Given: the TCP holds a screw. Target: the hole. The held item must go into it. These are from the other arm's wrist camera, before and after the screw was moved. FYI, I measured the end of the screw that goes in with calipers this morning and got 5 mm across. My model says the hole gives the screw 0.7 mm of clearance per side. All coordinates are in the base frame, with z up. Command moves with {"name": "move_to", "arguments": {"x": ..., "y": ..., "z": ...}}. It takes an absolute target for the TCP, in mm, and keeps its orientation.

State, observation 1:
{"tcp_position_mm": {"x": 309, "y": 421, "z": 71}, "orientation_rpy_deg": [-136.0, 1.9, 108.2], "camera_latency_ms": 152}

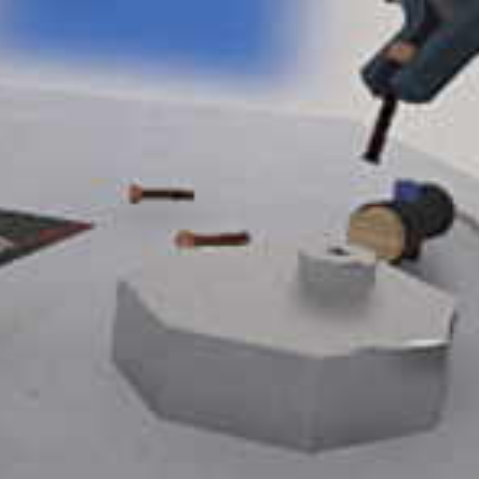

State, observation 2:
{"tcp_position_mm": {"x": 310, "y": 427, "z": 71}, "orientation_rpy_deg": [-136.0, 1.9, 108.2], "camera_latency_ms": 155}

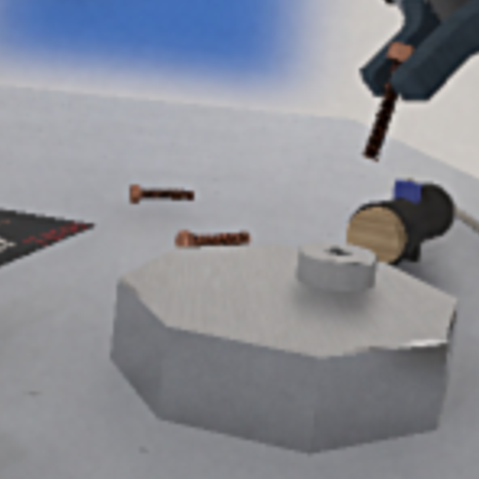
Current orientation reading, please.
[-136.0, 1.9, 108.2]
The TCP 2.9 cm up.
{"name": "move_to", "arguments": {"x": 310, "y": 427, "z": 100}}
